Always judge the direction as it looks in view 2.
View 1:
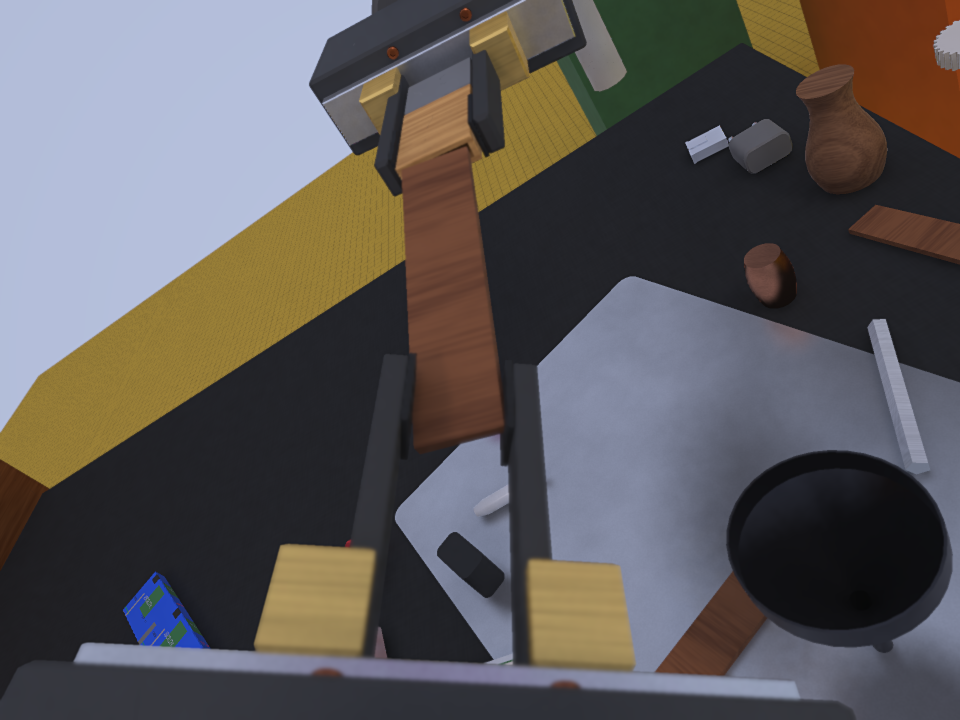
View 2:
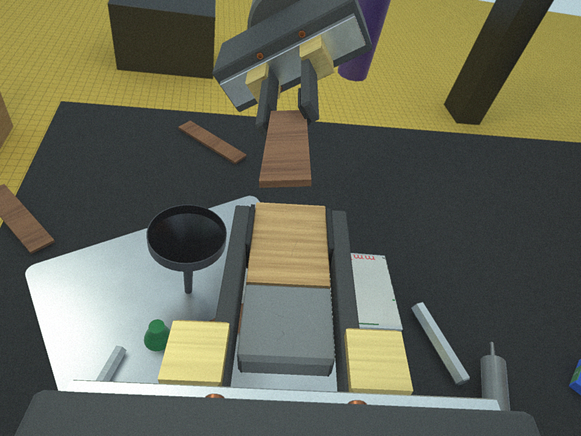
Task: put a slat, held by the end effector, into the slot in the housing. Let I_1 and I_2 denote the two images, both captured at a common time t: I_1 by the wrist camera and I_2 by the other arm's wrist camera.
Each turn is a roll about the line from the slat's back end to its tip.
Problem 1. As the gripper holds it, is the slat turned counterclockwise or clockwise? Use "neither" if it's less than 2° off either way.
Clockwise
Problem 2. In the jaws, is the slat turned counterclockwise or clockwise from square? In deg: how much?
24° clockwise
